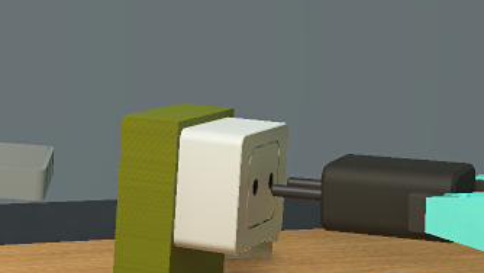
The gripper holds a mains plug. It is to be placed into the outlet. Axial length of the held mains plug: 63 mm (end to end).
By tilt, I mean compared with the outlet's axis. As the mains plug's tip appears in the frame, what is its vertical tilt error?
Tip tilted down
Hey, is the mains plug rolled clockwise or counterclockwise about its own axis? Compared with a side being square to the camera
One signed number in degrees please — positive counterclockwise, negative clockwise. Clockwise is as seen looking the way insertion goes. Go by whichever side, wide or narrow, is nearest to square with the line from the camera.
+9
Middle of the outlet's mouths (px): [263, 184]
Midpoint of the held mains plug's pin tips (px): [280, 186]
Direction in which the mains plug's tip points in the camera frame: [-0.86, -0.05, 0.51]
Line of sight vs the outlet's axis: 74°
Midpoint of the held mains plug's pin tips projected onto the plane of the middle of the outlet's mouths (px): [263, 184]
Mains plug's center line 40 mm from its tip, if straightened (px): [395, 200]
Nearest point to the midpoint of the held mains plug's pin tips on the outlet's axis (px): [280, 186]
